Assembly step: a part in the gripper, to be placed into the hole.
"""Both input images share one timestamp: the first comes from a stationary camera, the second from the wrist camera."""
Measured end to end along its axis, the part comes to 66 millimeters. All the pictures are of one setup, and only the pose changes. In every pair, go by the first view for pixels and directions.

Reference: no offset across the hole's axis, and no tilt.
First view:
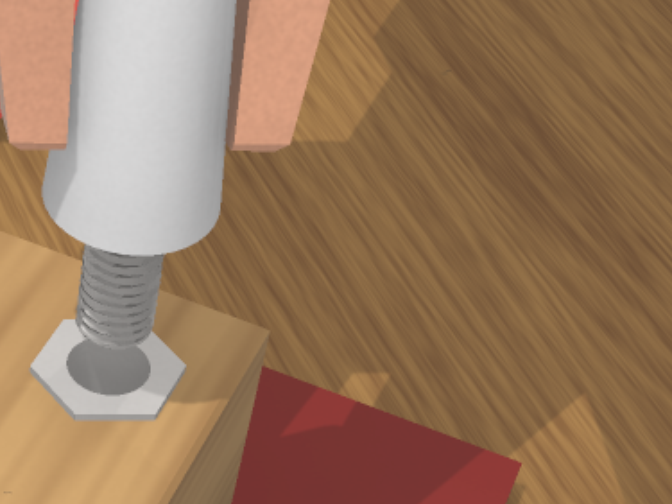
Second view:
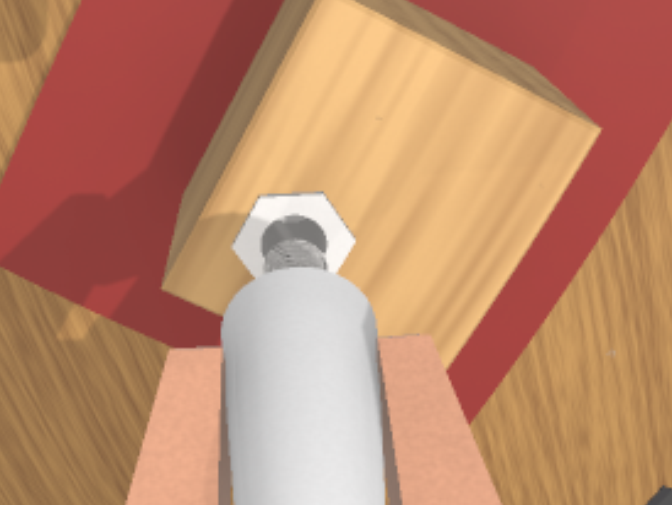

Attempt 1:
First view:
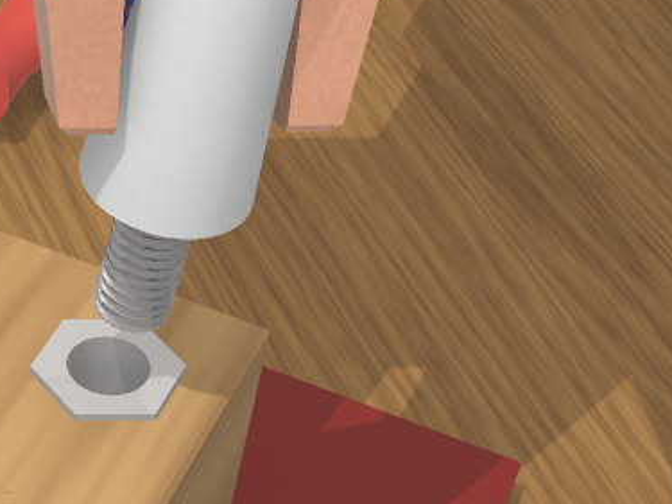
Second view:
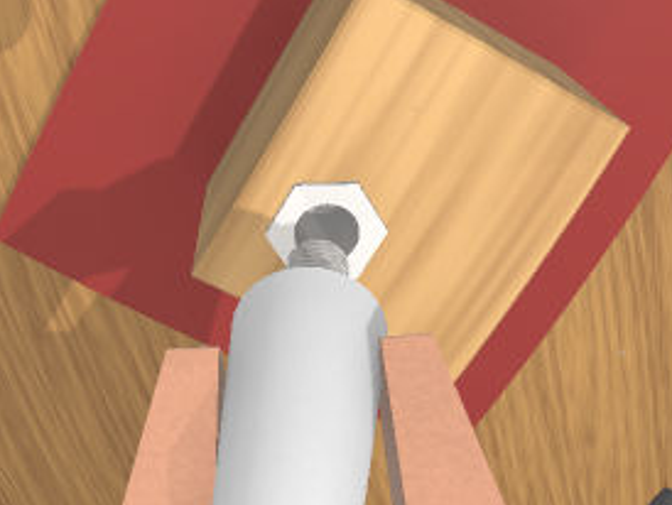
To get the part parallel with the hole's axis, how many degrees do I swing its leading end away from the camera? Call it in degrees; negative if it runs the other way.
+1

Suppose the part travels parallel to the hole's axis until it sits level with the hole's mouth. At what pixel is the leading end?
(122, 359)

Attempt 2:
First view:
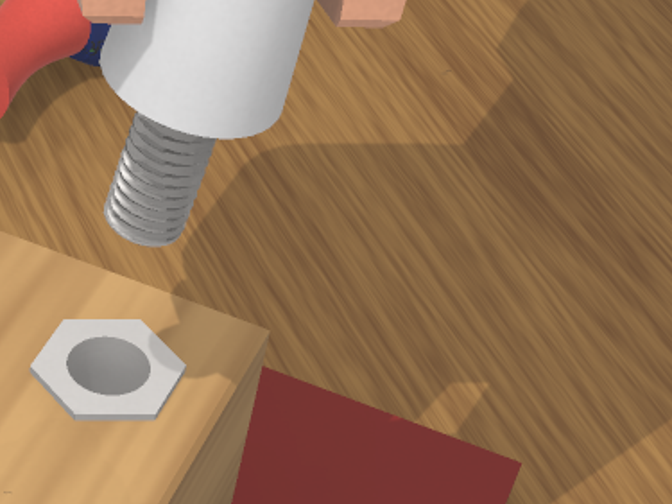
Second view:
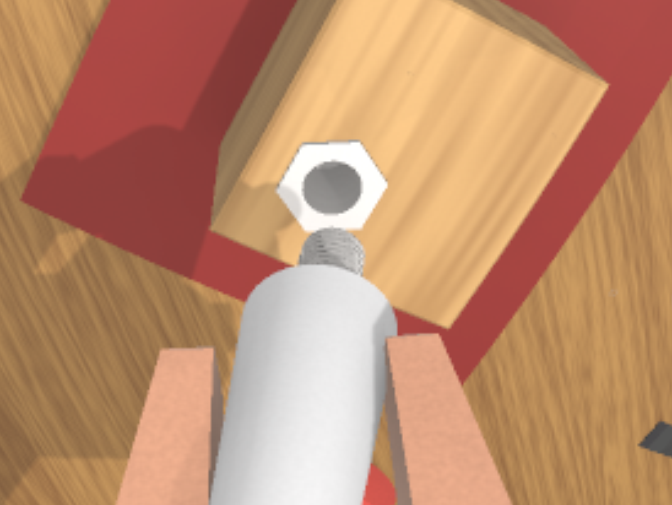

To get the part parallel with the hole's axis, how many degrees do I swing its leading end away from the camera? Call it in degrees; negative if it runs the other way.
+2

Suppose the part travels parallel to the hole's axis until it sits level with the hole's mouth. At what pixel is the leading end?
(121, 370)
